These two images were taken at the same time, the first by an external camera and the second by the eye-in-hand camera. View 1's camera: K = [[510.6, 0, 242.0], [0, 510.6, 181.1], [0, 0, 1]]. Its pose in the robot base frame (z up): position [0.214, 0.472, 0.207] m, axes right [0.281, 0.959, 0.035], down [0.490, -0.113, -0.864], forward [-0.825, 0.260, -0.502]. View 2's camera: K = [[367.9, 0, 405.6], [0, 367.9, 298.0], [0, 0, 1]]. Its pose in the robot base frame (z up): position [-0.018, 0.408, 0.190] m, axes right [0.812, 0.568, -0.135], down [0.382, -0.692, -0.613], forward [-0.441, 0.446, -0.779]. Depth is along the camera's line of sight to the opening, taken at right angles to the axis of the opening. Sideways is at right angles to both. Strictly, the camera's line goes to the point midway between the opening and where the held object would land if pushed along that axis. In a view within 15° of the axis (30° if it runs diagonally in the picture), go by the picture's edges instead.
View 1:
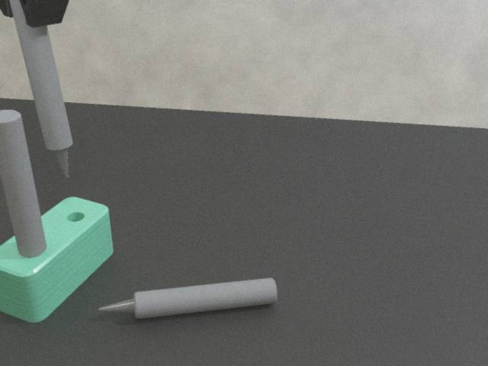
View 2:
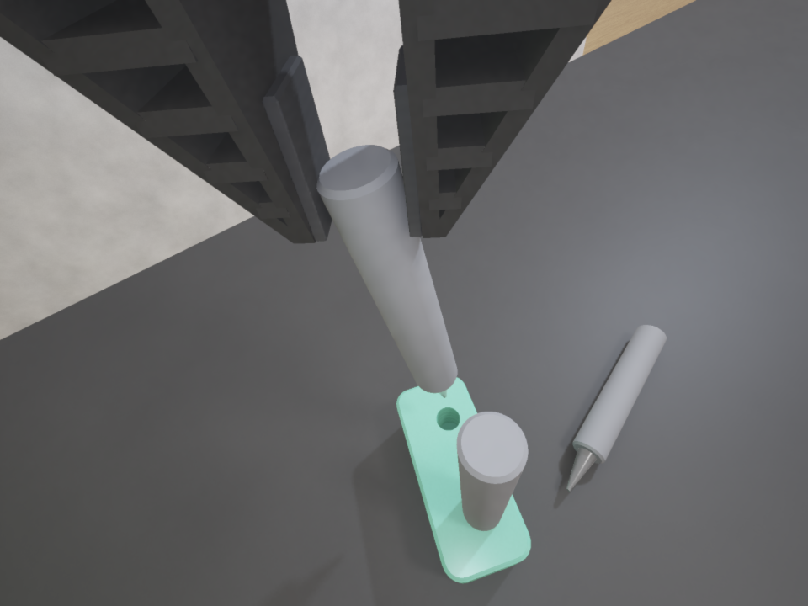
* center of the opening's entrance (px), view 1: [75, 216]
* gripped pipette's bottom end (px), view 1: [66, 177]
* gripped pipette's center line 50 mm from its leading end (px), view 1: [46, 91]
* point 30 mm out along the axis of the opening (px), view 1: [68, 172]
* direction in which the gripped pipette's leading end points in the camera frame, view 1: [0.05, 0.89, 0.46]
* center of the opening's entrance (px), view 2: [448, 418]
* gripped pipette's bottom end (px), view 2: [444, 395]
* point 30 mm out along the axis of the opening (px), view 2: [444, 389]
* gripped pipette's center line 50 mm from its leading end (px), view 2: [415, 322]
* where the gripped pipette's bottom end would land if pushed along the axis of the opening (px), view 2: [448, 422]
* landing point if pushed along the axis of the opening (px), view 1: [73, 217]
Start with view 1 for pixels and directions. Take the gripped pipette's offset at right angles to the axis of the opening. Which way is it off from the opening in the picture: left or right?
Left
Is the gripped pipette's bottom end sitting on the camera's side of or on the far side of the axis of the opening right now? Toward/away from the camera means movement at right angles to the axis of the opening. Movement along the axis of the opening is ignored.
camera's side
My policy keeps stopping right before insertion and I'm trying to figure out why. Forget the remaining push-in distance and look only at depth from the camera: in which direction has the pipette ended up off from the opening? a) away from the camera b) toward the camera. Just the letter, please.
b
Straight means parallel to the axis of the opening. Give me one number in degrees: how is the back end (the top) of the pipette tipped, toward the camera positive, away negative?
-5°
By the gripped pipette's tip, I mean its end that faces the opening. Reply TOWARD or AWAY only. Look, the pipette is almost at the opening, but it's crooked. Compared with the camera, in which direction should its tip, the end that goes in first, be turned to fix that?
AWAY
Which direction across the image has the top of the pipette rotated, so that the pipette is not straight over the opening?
Left
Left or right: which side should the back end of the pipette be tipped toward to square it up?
Right
